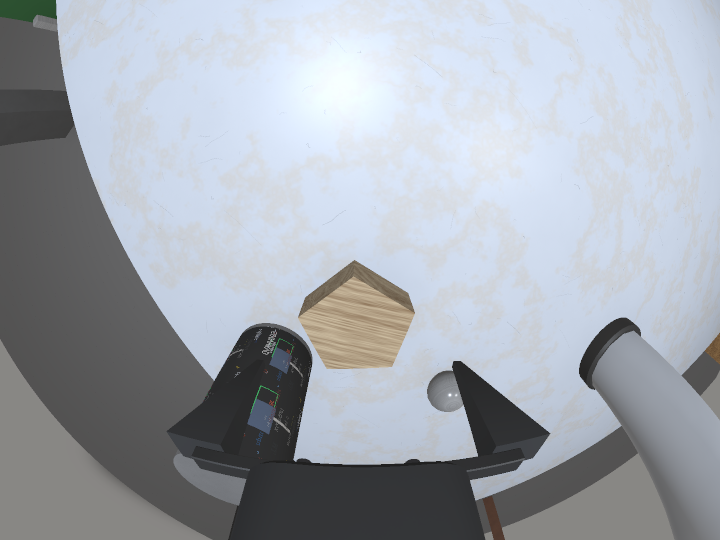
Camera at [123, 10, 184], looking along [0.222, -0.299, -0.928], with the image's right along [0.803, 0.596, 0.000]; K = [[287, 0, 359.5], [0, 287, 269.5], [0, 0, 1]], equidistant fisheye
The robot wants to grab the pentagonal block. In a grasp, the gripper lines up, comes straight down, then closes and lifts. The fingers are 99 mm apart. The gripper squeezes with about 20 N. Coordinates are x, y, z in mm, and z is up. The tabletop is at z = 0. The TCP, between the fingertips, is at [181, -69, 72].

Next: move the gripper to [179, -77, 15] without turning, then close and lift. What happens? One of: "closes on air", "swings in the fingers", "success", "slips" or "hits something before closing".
success
